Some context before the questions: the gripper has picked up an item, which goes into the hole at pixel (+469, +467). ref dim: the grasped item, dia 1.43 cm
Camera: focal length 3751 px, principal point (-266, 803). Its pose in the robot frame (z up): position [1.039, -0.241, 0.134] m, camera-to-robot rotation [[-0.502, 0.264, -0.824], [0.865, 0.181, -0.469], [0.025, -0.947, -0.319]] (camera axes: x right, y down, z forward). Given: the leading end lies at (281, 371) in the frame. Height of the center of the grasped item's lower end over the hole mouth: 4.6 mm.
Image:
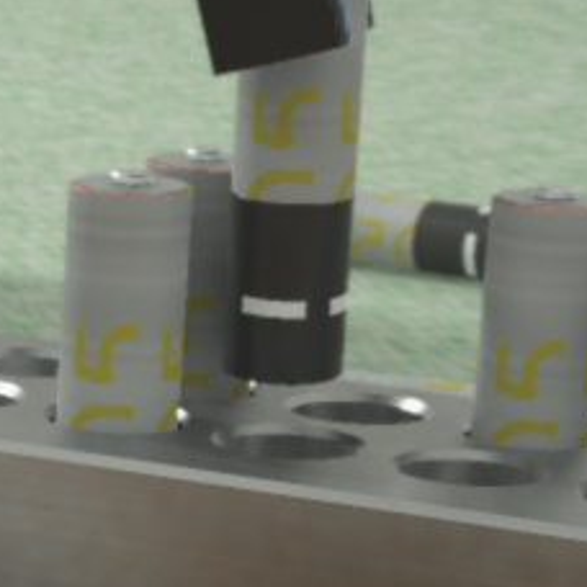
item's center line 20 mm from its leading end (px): (292, 204)
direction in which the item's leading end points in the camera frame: [-0.01, 0.93, 0.37]
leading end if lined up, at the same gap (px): (473, 427)
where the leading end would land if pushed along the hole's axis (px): (279, 409)

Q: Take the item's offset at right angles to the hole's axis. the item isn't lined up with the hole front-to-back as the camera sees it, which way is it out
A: back, away from the camera

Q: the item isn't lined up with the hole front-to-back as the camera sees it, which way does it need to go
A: forward, toward the camera

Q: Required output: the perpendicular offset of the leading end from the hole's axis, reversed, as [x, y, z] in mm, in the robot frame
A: [15.0, 29.0, 0.0]

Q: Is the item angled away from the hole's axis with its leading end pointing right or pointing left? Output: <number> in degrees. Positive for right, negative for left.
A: 1

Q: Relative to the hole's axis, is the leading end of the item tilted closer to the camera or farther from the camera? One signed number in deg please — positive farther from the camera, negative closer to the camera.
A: 3

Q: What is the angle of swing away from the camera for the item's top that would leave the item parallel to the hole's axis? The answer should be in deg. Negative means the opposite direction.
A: 3

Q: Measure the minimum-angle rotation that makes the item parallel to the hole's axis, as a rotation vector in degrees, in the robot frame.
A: [1, -3, 0]

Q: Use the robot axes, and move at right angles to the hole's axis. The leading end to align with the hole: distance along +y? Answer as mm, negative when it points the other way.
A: 29.0

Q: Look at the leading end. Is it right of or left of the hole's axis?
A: left

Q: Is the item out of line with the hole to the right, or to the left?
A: left
